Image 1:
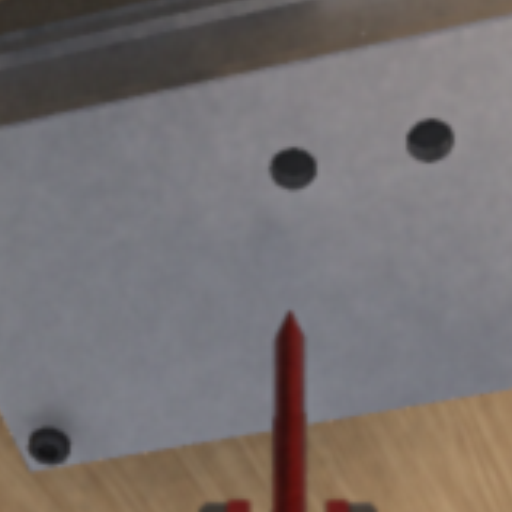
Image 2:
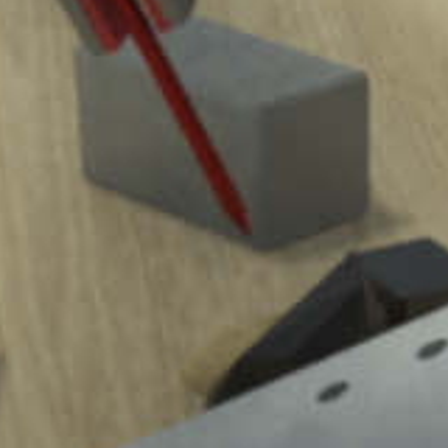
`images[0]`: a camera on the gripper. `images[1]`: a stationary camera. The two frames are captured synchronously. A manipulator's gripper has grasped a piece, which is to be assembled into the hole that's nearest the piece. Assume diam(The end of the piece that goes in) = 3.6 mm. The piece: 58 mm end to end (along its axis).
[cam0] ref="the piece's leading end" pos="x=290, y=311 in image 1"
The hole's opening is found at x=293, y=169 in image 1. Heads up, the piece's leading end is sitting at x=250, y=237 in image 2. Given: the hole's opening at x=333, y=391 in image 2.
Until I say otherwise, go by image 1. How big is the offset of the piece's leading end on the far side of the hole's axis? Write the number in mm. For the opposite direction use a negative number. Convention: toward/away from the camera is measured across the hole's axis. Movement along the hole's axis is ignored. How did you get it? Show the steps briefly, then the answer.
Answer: Image 1: tip at x=290, y=311, hole at x=293, y=169
Image 2: tip at x=250, y=237, hole at x=333, y=391
Let g be the gap along the axis, d the offset away from image 1's camera, and s the offset to the right in image 1
s ≈ -0.2 mm
In image 1 it looks 15.6 mm out along the axis: 0.53 g + 0.85 d = 15.6
In image 2 it looks 27.5 mm out along the axis: 0.92 g - 0.35 d - 0.17 s = 27.5
Solving: g = 29.8 mm, d = -0.2 mm
Answer: -0.2
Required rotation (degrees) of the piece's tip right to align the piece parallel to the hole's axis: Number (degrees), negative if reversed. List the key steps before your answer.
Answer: Tip at x=290, y=311
30 mm back along its center line: x=289, y=497
If it were straight, that would be at x=288, y=497
The difference has a component of 0.7 px right
At about 10.03 px/mm, that's 0.7 / 10.03 = 0.1 mm
Its rear end leans asin(0.1 / 30) = 0° that way
Answer: 0
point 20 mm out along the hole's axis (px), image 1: x=292, y=261
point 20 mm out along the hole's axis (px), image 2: x=278, y=289
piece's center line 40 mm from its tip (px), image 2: x=132, y=13
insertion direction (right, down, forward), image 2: [0.43, 0.78, 0.45]
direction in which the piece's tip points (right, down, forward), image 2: [0.43, 0.78, 0.46]
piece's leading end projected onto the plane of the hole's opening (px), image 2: x=331, y=392
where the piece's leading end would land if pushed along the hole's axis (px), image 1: x=291, y=169
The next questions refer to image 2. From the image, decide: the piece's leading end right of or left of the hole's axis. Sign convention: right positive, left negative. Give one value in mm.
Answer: -0.2
